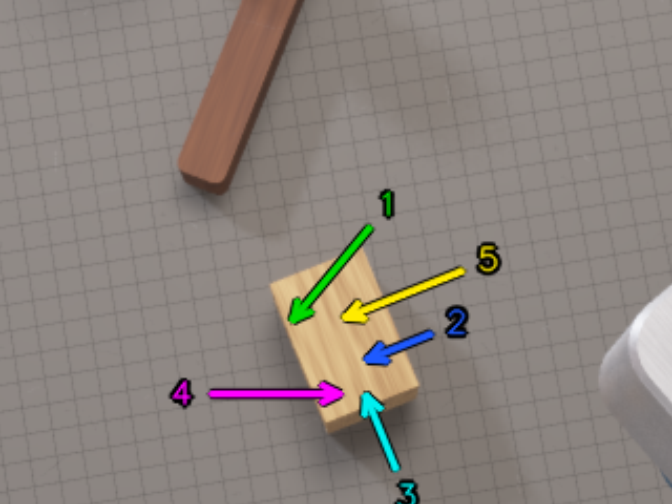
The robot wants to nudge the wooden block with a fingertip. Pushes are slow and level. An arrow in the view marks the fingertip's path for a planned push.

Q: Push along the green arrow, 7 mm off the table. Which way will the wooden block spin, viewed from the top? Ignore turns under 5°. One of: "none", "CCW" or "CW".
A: CCW
